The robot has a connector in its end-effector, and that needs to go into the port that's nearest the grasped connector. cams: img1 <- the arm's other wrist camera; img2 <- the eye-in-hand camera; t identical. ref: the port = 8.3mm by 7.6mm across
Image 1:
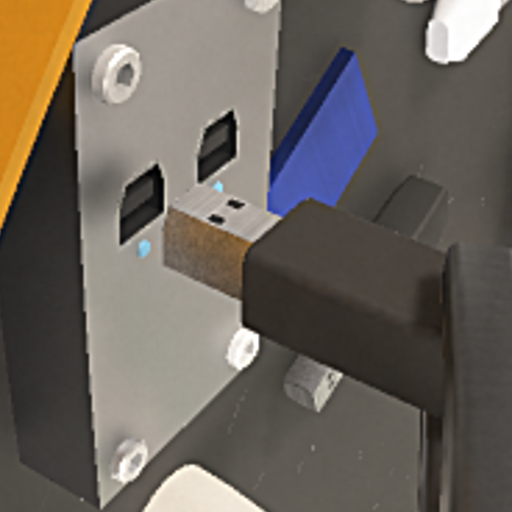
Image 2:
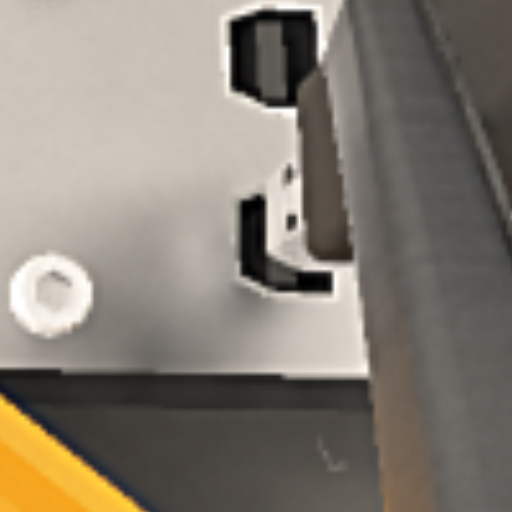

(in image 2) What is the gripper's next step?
It's lined up and straight, so guide it straight in.
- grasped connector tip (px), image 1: (182, 220)
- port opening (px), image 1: (141, 201)
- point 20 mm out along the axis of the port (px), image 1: (291, 267)
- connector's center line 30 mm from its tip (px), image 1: (423, 325)
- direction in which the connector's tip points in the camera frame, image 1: [-0.87, -0.36, 0.34]
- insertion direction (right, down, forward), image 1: [-0.87, -0.36, 0.34]
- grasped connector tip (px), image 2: (310, 220)
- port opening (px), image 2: (284, 240)
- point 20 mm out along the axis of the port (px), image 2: (379, 165)
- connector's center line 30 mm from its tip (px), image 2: (472, 90)
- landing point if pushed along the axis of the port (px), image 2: (285, 240)
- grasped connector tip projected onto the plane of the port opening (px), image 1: (141, 202)

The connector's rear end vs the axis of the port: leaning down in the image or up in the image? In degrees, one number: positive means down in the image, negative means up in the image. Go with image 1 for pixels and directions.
0
